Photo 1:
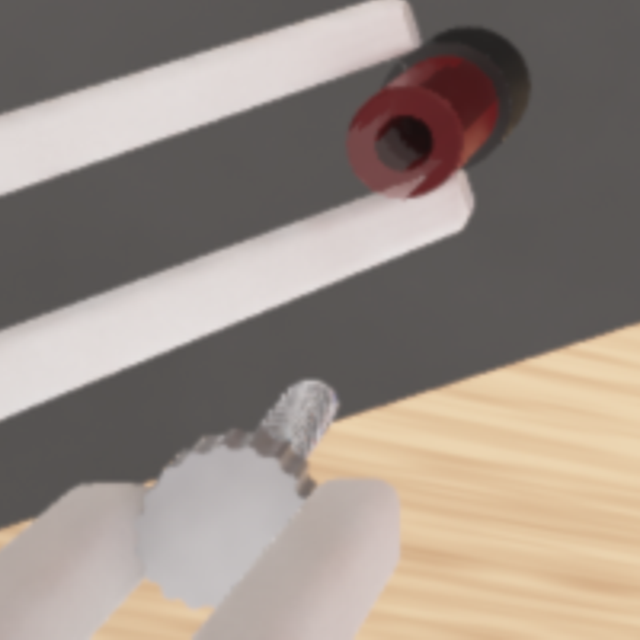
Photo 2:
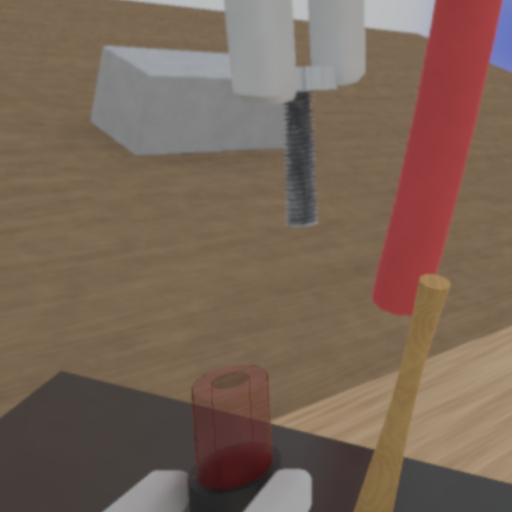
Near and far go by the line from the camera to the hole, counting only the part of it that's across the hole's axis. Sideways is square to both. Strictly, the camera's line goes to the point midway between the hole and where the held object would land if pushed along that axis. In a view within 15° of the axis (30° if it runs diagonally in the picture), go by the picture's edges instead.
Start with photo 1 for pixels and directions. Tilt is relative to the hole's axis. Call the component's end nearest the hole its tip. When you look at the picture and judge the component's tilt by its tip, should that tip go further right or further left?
The tip should go further right.
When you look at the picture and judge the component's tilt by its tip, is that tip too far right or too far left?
The tip is too far left.
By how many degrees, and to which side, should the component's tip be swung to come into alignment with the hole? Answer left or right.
5 degrees, right
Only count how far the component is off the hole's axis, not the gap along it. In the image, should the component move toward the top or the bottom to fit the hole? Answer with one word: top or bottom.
top
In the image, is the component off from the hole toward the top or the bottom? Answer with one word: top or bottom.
bottom
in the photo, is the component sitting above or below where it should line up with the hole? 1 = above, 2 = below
2
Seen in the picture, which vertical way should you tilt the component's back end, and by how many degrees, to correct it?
Down, 3°
